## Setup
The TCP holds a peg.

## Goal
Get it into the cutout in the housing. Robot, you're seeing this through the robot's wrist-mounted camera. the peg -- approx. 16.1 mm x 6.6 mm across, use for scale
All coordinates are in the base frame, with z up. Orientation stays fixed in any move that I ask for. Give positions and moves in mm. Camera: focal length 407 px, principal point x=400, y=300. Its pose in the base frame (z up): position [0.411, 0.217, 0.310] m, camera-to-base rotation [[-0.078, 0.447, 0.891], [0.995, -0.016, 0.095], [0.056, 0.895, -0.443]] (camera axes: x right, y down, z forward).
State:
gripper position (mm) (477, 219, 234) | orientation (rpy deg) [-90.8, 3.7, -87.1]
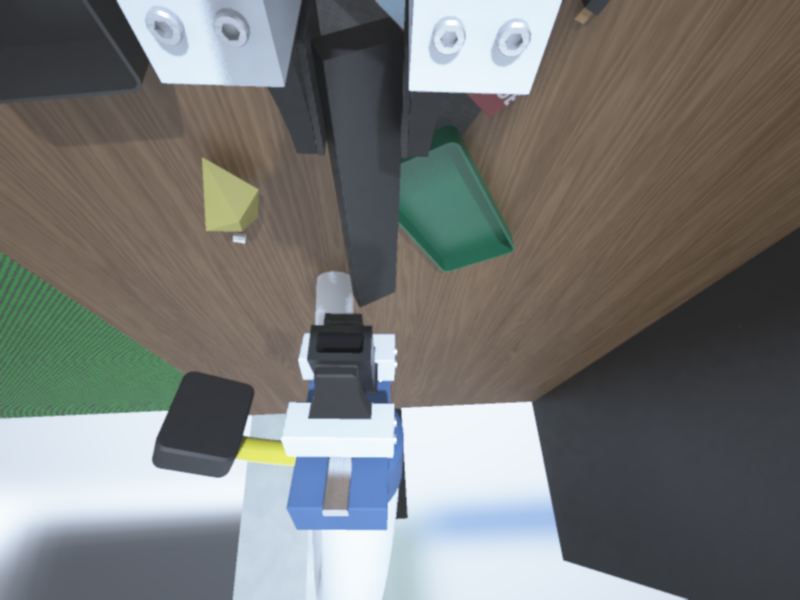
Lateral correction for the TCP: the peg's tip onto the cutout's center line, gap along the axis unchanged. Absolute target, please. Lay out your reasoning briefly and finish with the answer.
Now at (477, 219, 234)
Move by (0, -14, 18)
x: 477 + 0 = 477
y: 219 - 14 = 205
z: 234 + 18 = 252
Answer: (477, 205, 252)

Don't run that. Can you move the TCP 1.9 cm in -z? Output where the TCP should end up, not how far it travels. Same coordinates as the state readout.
(477, 219, 215)
